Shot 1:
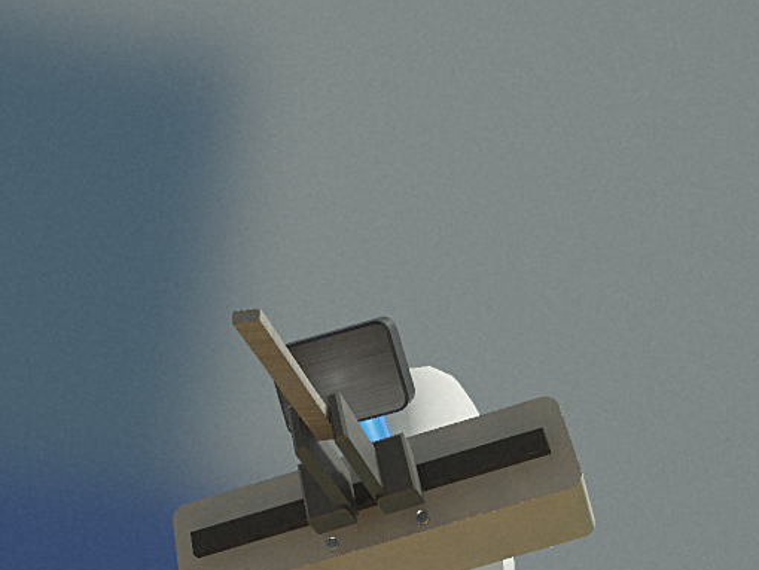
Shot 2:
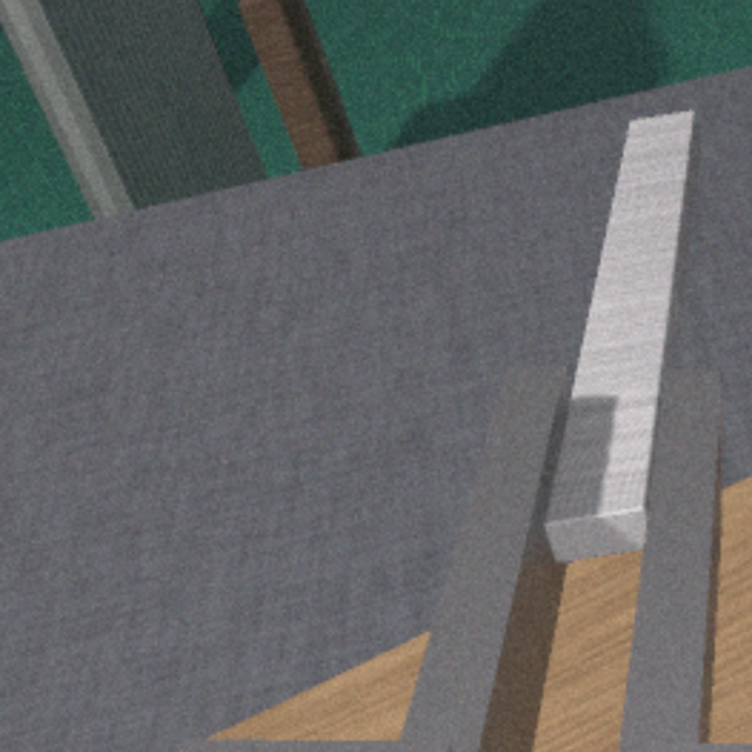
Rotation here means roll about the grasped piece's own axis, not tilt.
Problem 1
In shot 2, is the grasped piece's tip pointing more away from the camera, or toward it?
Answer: away
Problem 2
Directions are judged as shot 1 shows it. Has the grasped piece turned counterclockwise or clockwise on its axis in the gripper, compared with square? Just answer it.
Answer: clockwise
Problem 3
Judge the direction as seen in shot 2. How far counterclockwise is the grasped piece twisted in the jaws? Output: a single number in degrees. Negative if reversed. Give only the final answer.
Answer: 13
